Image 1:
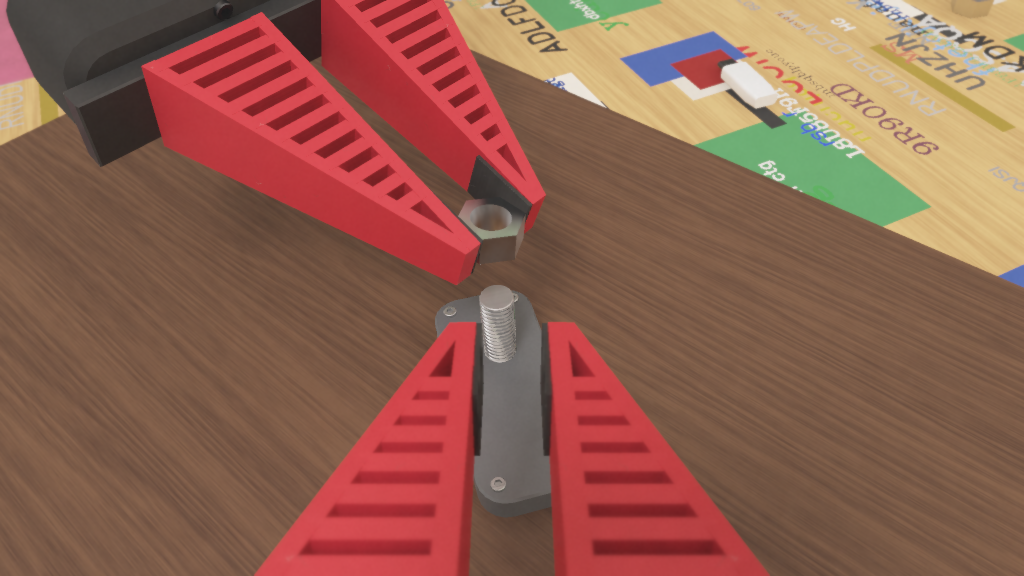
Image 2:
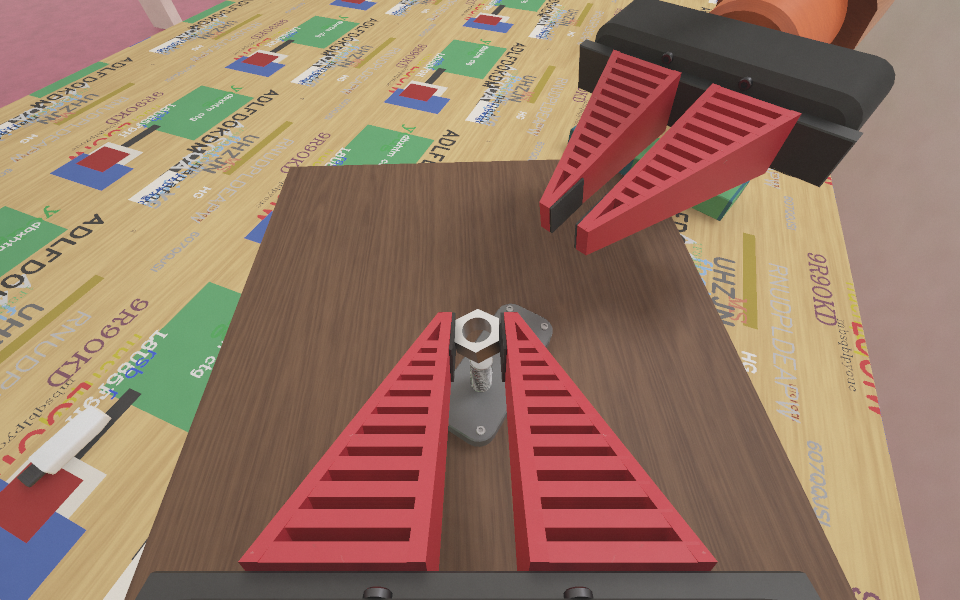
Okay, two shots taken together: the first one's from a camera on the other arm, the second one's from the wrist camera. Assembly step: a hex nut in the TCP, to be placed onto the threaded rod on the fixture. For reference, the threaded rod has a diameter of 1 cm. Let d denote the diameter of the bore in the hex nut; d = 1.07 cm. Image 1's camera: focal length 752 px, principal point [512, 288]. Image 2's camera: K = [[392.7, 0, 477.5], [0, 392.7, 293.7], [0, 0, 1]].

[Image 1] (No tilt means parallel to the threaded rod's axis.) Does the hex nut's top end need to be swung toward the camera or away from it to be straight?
The top end needs to be swung toward the camera.
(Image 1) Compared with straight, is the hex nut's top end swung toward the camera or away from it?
The top end is swung away from the camera.
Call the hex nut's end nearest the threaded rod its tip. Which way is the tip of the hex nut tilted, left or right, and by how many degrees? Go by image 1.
Left, 5.7 degrees
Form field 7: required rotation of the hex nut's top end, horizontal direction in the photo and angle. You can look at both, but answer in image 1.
Left, 5.7°
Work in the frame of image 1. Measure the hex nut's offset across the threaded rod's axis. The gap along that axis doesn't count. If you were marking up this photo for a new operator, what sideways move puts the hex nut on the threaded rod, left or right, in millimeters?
Right, 1 mm
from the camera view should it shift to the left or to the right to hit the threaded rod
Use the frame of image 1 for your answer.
to the right
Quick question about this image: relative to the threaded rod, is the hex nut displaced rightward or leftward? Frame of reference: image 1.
It's displaced leftward.
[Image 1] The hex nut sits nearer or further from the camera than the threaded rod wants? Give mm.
Further, 2 mm.
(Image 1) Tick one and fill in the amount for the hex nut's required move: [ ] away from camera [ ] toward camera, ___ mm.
Toward camera, 2 mm
